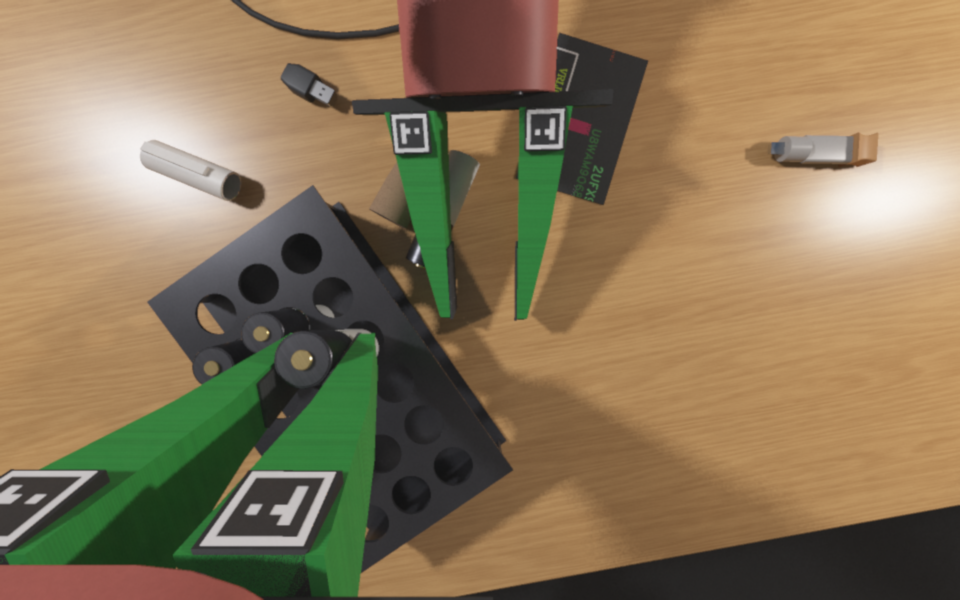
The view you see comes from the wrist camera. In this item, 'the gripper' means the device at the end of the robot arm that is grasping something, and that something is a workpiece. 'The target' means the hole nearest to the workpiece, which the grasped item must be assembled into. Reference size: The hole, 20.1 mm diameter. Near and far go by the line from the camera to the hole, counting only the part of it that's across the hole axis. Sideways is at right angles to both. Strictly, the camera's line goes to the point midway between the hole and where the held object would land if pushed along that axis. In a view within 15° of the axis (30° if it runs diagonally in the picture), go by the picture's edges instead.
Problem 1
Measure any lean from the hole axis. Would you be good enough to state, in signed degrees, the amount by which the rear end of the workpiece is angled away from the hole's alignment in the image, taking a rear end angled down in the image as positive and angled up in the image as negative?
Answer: -5.1°

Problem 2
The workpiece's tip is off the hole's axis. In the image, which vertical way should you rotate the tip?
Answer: Up

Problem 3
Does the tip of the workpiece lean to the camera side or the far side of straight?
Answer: It leans to the far side, by 2.8°.

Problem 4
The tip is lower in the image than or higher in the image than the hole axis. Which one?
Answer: lower
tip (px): (359, 348)
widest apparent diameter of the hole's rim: 41 px
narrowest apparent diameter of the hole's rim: 40 px
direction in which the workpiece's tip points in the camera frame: [-0.01, 0.05, 1.00]
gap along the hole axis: 7.4 mm
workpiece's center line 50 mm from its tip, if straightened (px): (320, 370)
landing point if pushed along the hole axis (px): (363, 346)
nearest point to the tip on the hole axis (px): (359, 342)
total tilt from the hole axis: 5.8 deg
